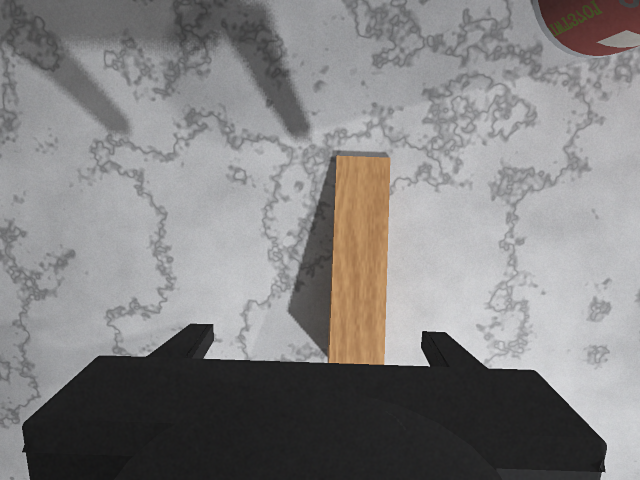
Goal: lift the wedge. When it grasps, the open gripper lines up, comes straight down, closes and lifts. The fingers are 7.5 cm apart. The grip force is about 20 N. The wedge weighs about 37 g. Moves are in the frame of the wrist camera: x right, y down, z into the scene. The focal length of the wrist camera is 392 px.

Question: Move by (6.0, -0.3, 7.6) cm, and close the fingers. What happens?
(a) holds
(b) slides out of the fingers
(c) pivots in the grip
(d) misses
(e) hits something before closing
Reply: e

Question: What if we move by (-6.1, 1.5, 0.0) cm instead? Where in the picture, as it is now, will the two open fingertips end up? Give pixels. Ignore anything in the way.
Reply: (44, 373) and (251, 380)

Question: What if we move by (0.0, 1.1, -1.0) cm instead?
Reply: (206, 372) and (428, 379)

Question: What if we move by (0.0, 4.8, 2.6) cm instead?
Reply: (230, 430) and (405, 435)
